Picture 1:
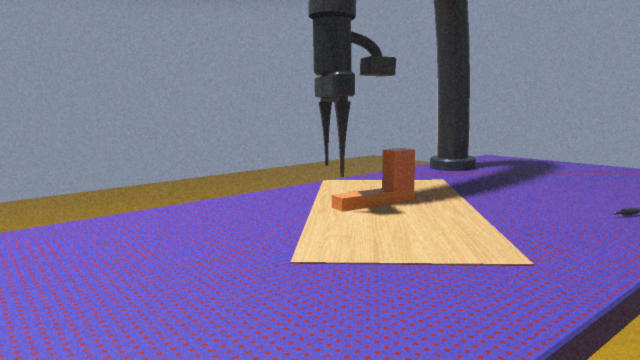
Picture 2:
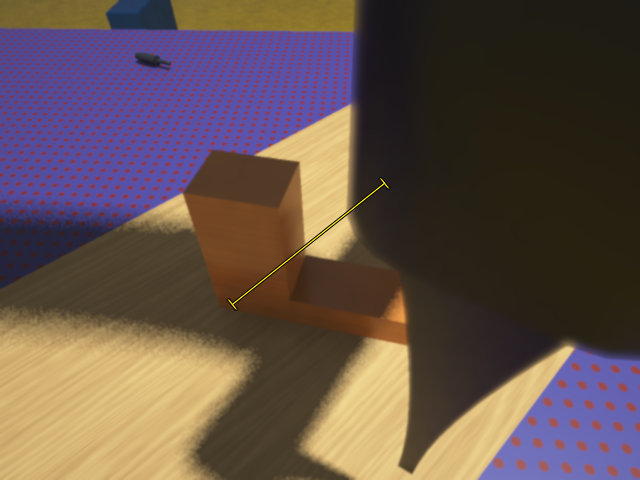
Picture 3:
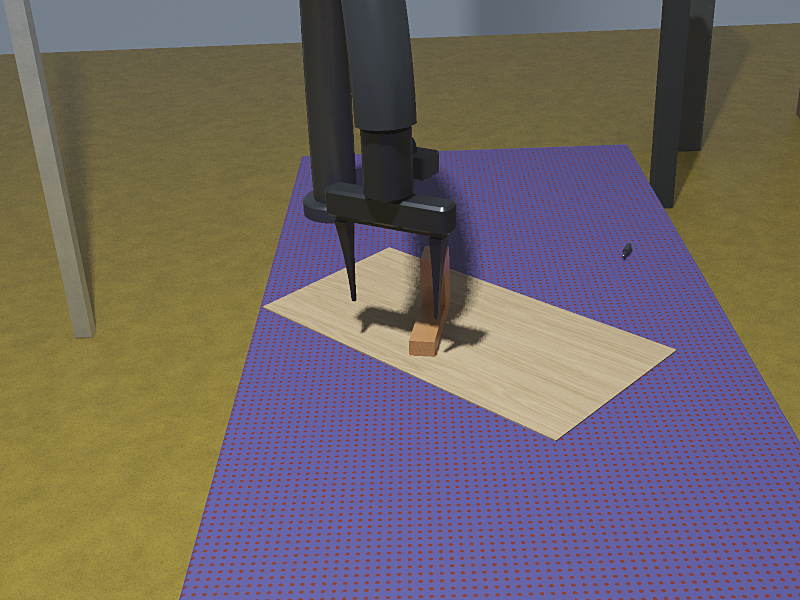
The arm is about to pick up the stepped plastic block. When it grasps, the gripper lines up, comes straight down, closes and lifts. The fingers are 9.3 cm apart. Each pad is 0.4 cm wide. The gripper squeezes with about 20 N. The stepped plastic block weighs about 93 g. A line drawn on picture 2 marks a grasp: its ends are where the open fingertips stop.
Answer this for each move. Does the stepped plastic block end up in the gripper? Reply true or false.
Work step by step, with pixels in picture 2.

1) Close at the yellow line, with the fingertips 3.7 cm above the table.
Open fingertips: (232, 304) and (384, 183)
Way in: clear.
The fingers overlap it by 3.4 cm from their tips.
They only catch its edge, so the first finger pushes it aside.
Answer: false
